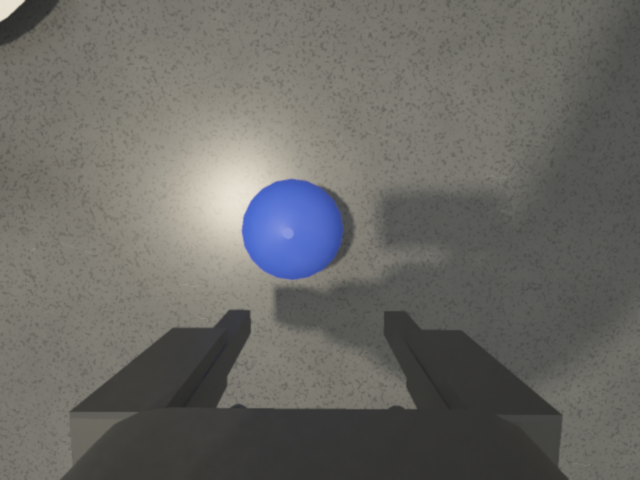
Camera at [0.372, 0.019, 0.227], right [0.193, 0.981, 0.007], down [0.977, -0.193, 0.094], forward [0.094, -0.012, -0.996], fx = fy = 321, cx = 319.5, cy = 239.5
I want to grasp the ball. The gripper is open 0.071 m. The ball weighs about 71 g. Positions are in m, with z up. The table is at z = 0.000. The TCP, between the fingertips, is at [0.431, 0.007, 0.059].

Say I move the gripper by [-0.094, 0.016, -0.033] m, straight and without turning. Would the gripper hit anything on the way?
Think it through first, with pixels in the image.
Path of the gripper's tip: [317, 321] to [313, 152]
Height above the table: 0.059 m to 0.025 m
After 0.033 m, a finger hits the ball at [252, 249].
Answer: Yes.

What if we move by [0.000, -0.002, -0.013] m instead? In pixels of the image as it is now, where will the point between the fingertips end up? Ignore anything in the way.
[314, 314]

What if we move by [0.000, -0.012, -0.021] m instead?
[297, 313]
